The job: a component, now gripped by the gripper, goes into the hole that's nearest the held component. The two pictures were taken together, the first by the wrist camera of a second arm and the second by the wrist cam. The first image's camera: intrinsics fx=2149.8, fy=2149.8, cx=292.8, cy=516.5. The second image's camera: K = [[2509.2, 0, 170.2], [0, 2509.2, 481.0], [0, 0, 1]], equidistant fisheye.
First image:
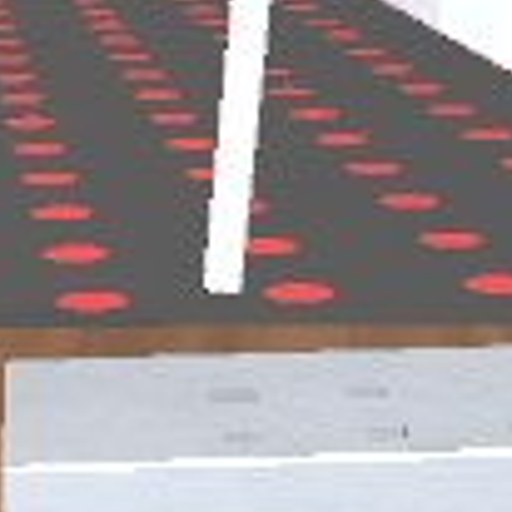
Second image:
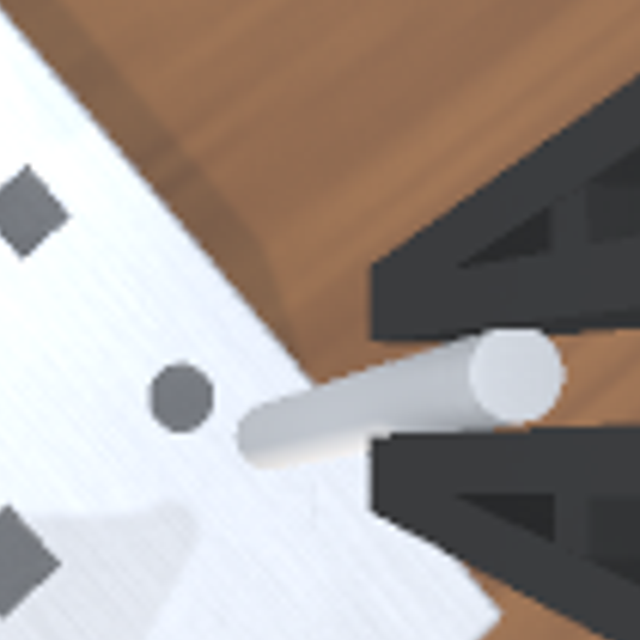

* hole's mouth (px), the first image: (244, 437)
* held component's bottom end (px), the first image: (221, 289)
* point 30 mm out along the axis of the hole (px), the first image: (243, 223)
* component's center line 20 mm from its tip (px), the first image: (237, 140)
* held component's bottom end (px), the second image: (268, 437)
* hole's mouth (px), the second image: (181, 398)
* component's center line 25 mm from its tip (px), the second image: (349, 416)
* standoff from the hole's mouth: 20.4 mm
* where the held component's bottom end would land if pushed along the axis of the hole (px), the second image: (181, 443)
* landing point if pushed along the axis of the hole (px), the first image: (223, 432)
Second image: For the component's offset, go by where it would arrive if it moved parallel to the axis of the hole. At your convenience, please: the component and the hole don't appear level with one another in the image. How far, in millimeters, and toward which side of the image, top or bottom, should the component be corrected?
Toward the top, 3.7 mm
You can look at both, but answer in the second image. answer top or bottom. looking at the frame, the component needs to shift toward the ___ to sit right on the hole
top
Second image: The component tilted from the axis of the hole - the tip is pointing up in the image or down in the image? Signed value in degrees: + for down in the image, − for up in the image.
2
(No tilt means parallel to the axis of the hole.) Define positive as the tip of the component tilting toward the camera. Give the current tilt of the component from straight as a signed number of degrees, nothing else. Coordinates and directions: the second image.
-8
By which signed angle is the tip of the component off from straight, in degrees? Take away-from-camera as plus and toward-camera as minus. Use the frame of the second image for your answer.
+8°
